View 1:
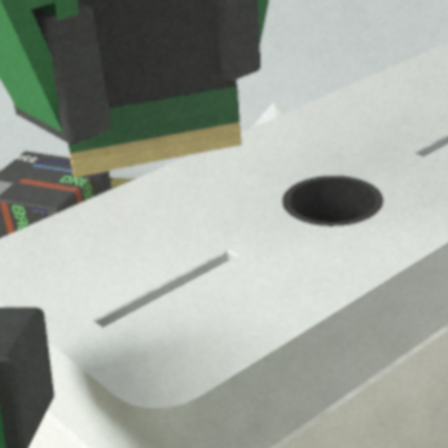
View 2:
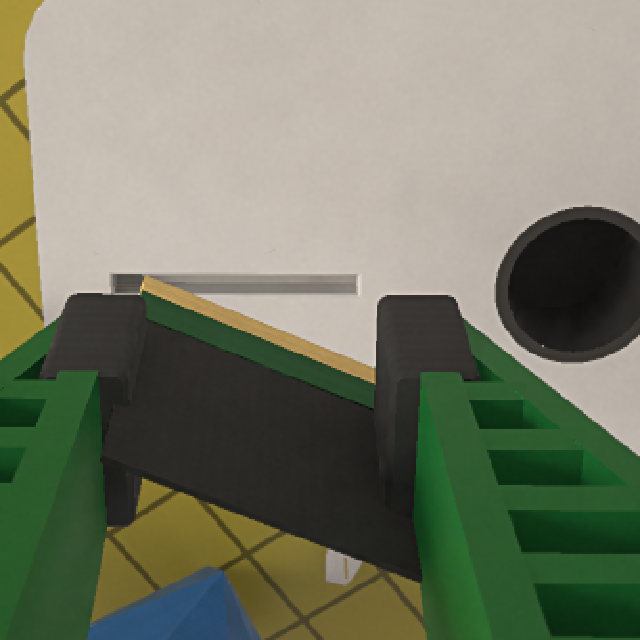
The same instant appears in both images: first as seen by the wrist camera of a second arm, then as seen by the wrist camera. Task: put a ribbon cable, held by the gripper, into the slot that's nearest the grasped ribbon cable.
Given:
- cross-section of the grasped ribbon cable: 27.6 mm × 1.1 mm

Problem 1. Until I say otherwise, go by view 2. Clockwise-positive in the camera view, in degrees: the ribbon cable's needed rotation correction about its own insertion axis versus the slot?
-24°
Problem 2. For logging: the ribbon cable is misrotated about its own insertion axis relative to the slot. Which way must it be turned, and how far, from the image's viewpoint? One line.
counterclockwise 24 degrees
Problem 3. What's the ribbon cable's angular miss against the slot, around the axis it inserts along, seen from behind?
24 degrees clockwise
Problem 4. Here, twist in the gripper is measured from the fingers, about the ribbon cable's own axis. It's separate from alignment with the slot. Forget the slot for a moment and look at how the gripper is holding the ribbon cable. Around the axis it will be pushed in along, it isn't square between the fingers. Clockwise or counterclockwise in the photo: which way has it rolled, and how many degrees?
clockwise, 24 degrees
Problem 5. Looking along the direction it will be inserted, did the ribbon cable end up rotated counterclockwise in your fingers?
No
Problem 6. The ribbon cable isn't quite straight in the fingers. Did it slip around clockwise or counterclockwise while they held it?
It slipped around clockwise, 24 degrees.
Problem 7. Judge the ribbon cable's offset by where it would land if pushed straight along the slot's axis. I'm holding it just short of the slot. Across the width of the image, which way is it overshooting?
To the right.
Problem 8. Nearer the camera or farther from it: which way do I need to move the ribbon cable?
Farther from it.
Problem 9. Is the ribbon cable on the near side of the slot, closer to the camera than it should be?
Yes
